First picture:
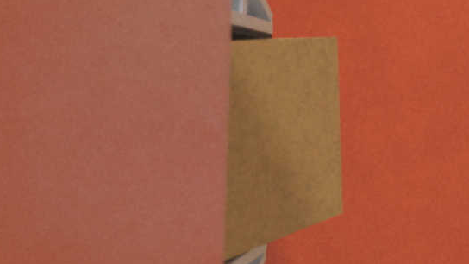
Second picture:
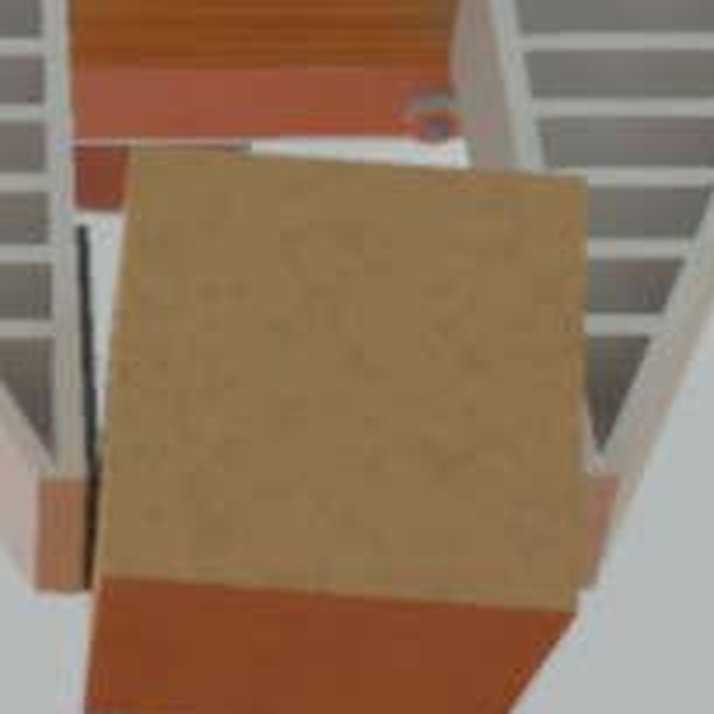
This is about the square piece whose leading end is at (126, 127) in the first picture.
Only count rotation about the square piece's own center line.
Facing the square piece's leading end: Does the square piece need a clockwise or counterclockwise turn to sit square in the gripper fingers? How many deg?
5 deg counterclockwise
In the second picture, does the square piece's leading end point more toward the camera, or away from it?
Toward
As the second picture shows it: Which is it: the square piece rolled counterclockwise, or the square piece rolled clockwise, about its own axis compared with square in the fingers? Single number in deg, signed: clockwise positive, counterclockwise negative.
5
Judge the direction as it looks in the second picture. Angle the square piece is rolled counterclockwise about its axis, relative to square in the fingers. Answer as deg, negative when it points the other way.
-5
